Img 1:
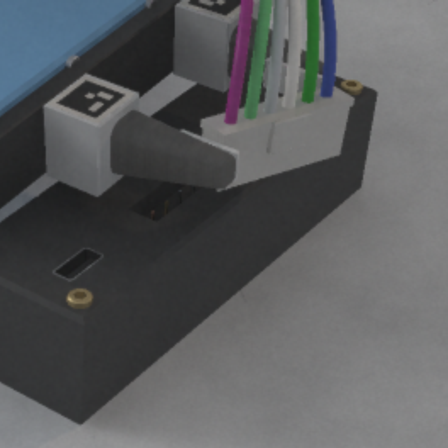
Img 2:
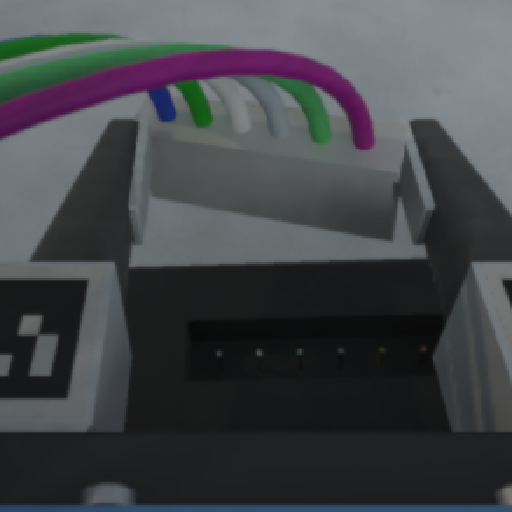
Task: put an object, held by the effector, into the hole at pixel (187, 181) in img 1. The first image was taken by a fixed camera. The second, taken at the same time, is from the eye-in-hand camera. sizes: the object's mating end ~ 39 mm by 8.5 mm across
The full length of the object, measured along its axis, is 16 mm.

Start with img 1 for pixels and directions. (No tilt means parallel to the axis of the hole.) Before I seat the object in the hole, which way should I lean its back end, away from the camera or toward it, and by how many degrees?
Toward the camera, by 4 degrees.

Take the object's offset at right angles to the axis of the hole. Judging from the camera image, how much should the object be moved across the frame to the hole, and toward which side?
20 mm toward the left

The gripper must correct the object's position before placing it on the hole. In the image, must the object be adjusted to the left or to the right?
To the left

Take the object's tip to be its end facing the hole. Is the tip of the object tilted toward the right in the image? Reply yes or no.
no

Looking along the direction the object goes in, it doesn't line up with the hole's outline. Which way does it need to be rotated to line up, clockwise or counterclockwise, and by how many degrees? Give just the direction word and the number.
counterclockwise 18

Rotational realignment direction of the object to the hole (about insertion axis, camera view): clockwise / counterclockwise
counterclockwise

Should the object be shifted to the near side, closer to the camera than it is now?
No

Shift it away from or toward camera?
Away

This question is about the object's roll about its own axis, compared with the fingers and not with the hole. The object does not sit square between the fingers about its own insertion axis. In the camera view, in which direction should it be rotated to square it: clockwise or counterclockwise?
Counterclockwise

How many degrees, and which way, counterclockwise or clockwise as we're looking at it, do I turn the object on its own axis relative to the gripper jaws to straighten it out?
19 degrees counterclockwise
